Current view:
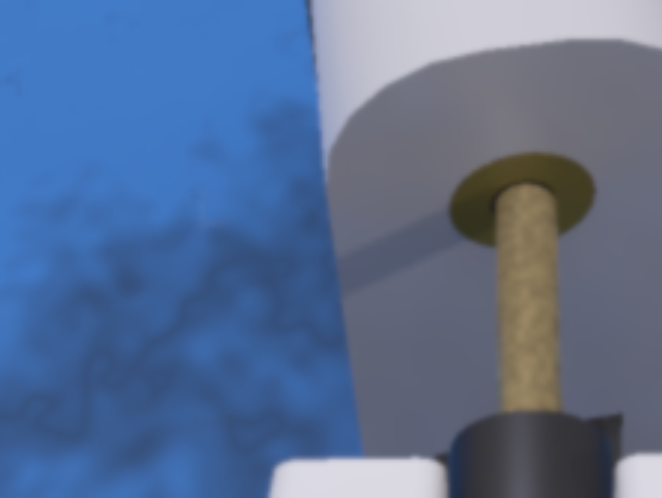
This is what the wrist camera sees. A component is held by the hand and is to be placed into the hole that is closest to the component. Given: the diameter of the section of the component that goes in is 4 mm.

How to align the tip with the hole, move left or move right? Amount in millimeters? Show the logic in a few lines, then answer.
Tip at (526, 196), hole at (522, 201)
Gap along the axis ≈ 0.4 mm
Pushed straight in, it lands at (525, 192)
Its miss has a component of 4.4 px right
Scale that way ≈ 14.84 px/mm
Offset = 4.4 / 14.84 = 0.3 mm
=> left, 0.3 mm

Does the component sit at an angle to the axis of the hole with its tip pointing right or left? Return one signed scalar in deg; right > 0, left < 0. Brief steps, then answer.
Tip at (526, 196)
10 mm back along its center line: (528, 329)
If it were straight, that would be at (551, 325)
The difference has a component of 23.5 px left
At about 16.06 px/mm, that's 23.5 / 16.06 = 1.5 mm
Its back end leans asin(1.5 / 10) = 9° that way, so its tip points right
=> 9

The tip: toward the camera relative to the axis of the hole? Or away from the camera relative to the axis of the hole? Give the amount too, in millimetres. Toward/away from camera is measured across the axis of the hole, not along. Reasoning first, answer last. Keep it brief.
Tip at (526, 196), hole at (522, 201)
Gap along the axis ≈ 0.4 mm
Pushed straight in, it lands at (525, 192)
Its miss has a component of 8.6 px toward the camera
Scale that way ≈ 9.27 px/mm
Offset = 8.6 / 9.27 = 0.9 mm
=> toward, 0.9 mm
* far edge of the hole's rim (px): (526, 221)
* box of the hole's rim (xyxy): [490, 180, 554, 222]
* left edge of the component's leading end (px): (505, 198)
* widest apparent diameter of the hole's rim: 66 px
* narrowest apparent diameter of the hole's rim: 41 px
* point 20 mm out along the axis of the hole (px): (576, 479)
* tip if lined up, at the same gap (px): (523, 205)
